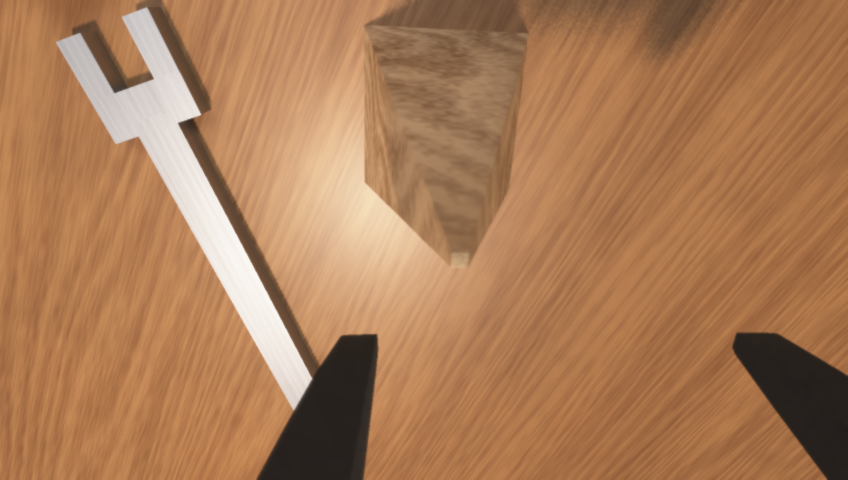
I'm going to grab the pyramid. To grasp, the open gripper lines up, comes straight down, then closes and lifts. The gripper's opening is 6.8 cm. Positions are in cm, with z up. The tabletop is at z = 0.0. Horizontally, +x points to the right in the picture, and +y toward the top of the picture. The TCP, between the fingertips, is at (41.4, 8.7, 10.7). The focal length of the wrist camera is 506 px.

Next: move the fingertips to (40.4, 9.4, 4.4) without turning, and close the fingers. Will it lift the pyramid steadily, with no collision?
Yes.

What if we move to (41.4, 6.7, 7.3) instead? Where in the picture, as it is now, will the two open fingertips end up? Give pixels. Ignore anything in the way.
(392, 325) and (645, 324)

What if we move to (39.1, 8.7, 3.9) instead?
(327, 208) and (544, 207)

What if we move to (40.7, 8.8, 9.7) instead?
(352, 306) and (679, 304)
